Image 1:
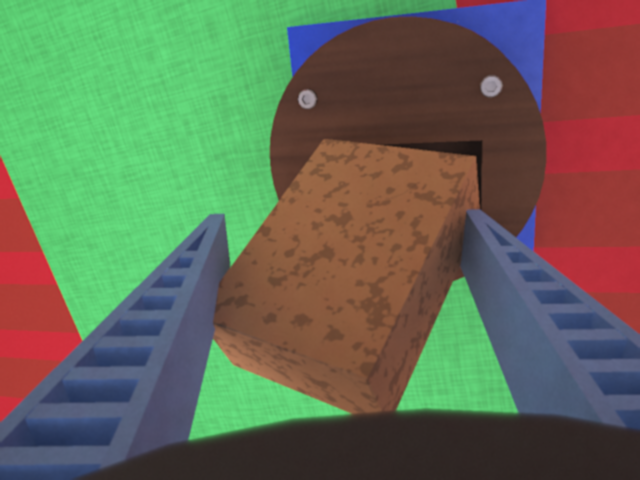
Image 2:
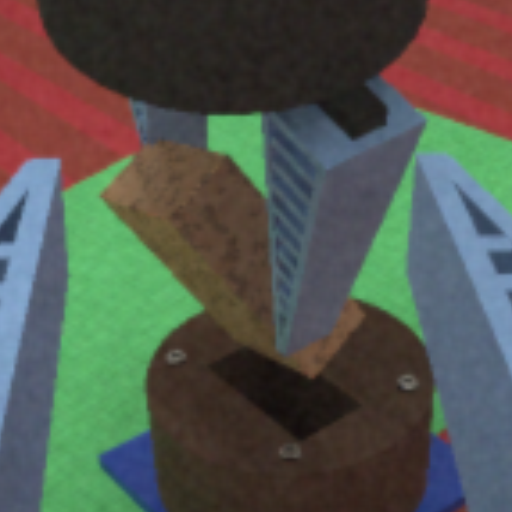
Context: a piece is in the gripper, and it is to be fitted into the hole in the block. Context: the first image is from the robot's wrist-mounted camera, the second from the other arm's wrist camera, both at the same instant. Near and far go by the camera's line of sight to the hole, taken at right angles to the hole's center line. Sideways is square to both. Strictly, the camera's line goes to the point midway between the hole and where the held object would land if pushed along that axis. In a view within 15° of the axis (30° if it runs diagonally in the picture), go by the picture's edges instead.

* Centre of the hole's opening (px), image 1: (408, 180)
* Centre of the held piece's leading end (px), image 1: (401, 177)
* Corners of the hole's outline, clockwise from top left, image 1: (336, 146), (482, 140), (481, 215), (342, 216)
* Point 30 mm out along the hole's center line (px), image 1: (394, 210)
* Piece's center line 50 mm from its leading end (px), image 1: (315, 325)
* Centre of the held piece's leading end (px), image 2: (297, 328)
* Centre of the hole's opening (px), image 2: (282, 385)
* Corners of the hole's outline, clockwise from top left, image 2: (205, 365), (266, 334), (363, 405), (300, 442)
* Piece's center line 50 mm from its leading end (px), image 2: (188, 207)
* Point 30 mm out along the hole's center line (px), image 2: (279, 299)
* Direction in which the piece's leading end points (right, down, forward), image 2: [0.61, 0.66, 0.43]
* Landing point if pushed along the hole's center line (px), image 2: (298, 378)
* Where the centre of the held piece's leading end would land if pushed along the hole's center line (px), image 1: (408, 162)
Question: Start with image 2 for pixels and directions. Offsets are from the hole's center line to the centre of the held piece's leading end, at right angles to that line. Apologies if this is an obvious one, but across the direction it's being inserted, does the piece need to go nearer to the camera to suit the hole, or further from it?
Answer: nearer
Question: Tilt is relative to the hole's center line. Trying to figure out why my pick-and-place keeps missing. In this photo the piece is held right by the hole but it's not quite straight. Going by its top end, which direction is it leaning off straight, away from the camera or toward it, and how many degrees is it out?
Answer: Toward the camera, 4°
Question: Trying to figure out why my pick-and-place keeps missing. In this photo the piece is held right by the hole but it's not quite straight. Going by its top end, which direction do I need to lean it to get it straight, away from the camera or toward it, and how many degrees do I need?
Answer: Away from the camera, 4°
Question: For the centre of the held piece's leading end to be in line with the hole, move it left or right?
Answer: Left
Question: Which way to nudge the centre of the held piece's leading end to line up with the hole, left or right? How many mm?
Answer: Left, 4.5 mm
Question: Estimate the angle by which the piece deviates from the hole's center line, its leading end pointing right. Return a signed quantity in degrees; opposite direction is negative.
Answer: 33
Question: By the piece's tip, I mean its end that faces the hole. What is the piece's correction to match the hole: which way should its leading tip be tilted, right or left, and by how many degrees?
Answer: Left, 33 degrees
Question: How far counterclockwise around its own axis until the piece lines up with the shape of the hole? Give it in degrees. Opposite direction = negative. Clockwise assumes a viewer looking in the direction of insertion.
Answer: 1
